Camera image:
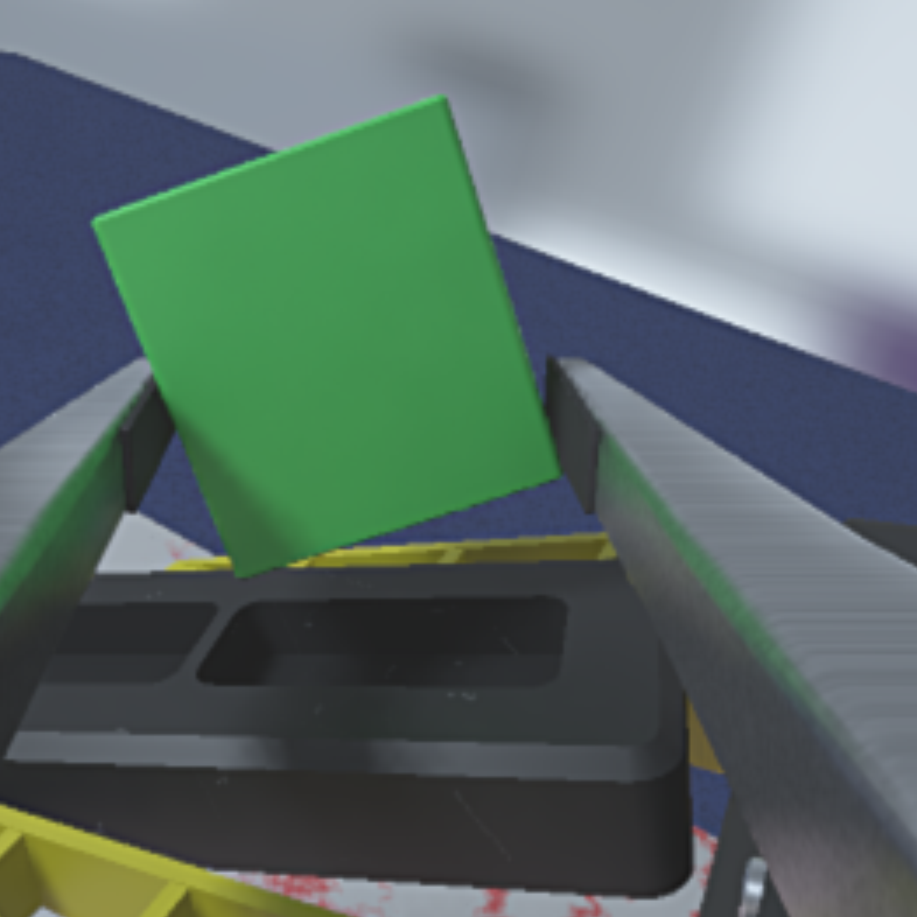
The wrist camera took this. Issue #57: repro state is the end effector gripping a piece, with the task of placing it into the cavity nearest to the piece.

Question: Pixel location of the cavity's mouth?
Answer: (381, 639)

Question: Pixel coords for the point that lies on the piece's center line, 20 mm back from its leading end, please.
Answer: (339, 347)

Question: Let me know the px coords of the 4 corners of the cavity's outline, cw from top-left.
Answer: (242, 600), (570, 595), (558, 688), (186, 684)

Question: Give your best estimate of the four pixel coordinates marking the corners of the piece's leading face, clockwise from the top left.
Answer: (253, 535), (543, 441), (562, 478), (240, 580)

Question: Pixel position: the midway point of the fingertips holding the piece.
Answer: (360, 391)

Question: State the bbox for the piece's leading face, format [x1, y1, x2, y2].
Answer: [240, 441, 562, 580]

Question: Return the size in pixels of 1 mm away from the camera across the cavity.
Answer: 4.7

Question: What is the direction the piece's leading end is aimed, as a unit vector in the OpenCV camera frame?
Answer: [0.33, 0.91, 0.24]

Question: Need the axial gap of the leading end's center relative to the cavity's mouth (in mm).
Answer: 14.2

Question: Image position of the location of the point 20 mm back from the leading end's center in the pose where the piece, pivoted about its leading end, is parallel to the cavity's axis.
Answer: (367, 343)

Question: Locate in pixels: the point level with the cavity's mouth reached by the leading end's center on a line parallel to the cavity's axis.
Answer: (416, 615)

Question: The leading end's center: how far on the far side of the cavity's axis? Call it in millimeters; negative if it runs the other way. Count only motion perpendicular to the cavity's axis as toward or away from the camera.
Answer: 3.7

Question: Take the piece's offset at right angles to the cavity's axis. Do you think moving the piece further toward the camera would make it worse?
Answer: No

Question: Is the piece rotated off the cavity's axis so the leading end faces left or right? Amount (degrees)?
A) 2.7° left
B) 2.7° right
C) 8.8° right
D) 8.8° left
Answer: C

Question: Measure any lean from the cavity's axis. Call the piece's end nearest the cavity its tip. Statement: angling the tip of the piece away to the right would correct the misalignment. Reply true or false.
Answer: false

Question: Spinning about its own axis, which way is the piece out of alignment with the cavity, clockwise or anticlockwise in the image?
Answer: It's out anticlockwise.

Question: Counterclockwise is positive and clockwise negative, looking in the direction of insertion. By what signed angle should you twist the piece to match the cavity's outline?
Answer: -15.3°

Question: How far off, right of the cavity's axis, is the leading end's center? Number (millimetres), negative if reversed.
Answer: 4.6

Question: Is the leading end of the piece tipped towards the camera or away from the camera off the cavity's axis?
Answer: Towards

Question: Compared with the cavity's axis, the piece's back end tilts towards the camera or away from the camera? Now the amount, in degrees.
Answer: 4.5° away
